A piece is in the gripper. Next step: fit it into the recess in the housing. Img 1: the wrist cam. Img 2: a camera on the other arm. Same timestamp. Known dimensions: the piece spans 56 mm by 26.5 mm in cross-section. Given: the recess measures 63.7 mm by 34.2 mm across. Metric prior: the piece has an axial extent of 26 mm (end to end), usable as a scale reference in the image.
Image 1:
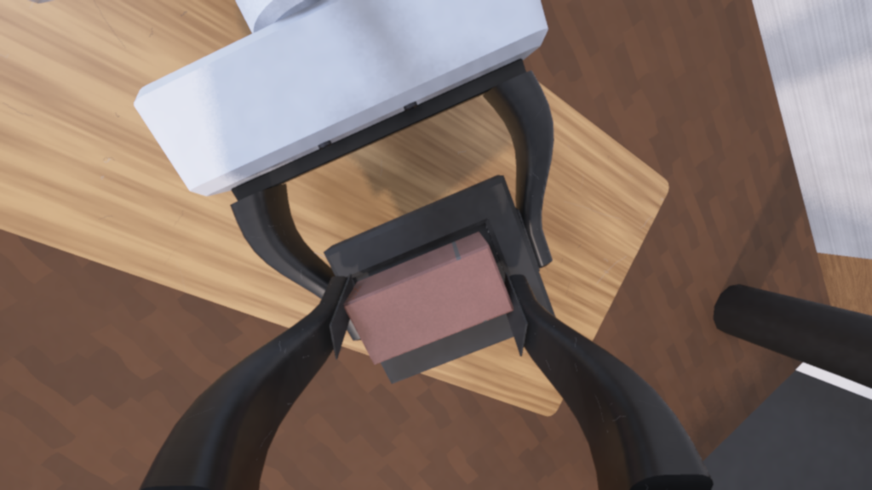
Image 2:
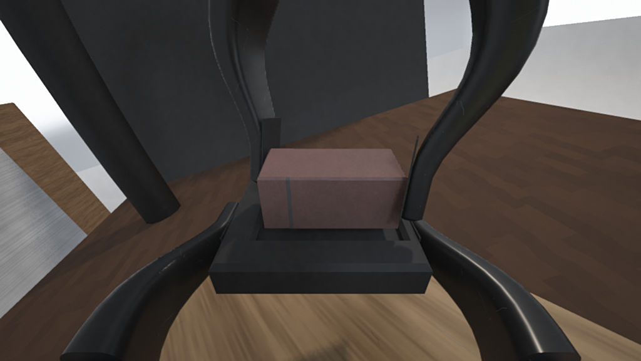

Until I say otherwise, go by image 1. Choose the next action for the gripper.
It's lined up and straight, so guide it straight in.
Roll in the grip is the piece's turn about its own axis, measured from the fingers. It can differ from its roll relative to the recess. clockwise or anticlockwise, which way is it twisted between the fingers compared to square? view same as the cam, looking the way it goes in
anticlockwise
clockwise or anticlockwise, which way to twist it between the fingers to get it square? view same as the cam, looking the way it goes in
clockwise
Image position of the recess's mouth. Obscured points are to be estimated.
(432, 286)
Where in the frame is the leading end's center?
(429, 283)
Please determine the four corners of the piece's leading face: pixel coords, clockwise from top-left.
(360, 282), (477, 234), (497, 285), (384, 330)
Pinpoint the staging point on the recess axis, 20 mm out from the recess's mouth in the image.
(433, 304)
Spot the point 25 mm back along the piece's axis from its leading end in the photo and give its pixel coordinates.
(428, 307)
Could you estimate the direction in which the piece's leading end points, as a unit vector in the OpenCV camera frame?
[-0.01, -0.22, 0.97]
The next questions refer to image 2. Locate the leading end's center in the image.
(330, 210)
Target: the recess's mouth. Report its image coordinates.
(328, 211)
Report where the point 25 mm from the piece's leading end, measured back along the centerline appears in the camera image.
(331, 162)
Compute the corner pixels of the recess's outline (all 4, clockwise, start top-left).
(269, 191), (386, 191), (404, 237), (255, 237)
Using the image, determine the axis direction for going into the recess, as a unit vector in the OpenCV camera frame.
[0.00, 0.85, 0.53]
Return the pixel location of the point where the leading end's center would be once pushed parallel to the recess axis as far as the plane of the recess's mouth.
(329, 215)
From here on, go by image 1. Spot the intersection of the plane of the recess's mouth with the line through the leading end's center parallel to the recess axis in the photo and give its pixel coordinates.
(429, 281)
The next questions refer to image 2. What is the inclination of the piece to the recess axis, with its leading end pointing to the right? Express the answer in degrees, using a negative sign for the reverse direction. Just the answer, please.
0
